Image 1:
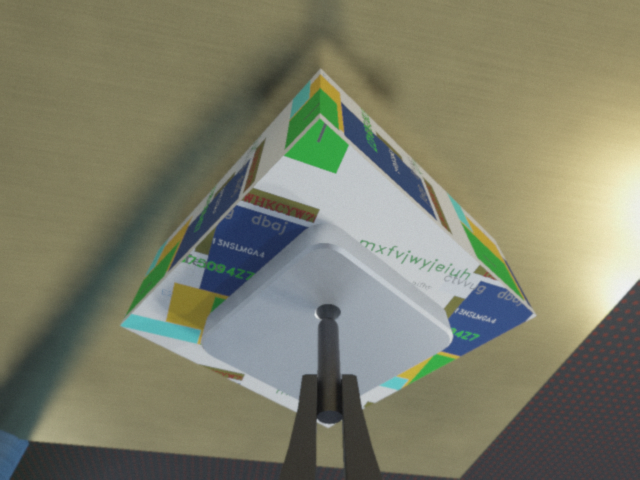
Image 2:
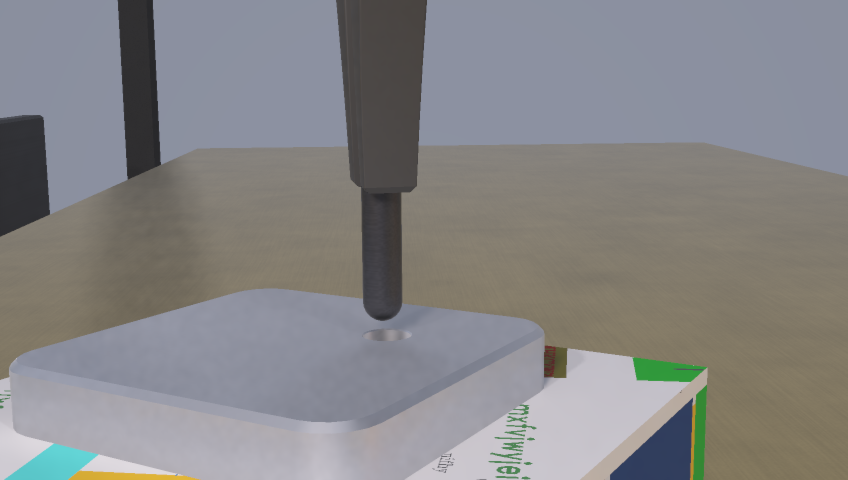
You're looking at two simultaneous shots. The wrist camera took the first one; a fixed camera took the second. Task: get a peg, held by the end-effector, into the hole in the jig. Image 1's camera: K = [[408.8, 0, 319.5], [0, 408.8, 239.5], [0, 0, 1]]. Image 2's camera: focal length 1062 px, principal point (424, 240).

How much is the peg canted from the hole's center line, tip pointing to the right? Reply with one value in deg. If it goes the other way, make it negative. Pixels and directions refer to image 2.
0
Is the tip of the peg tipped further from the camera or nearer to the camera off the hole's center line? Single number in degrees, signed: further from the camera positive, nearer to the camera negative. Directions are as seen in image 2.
0
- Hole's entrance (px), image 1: (327, 312)
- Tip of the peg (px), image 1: (328, 320)
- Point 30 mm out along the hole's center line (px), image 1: (329, 387)
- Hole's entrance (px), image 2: (386, 334)
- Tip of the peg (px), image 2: (382, 320)
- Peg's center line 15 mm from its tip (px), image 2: (381, 241)
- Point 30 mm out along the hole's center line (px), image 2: (384, 175)
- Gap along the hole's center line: 0.003 m
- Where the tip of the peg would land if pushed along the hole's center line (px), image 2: (383, 334)
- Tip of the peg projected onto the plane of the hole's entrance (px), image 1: (327, 314)
